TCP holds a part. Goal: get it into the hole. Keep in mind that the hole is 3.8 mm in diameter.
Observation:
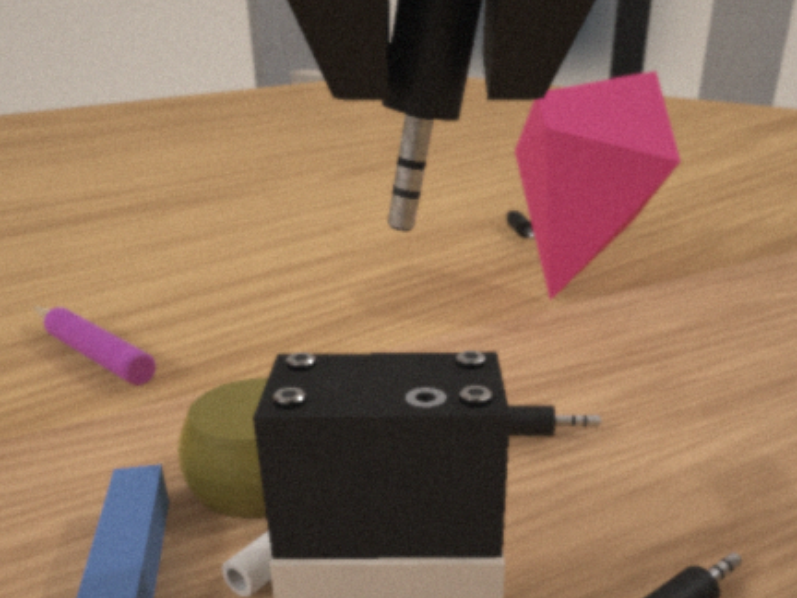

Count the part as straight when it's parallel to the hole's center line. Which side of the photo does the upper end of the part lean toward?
The right.
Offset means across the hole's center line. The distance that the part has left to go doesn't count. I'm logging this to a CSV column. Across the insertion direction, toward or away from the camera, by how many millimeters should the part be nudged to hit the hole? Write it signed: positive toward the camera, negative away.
-22.5
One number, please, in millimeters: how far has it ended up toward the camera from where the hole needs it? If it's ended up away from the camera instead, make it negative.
+22.5 mm
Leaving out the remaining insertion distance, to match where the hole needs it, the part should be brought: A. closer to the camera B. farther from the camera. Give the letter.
B
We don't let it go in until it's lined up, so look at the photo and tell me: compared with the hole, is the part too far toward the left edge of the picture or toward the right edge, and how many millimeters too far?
Toward the left edge, 3.4 mm
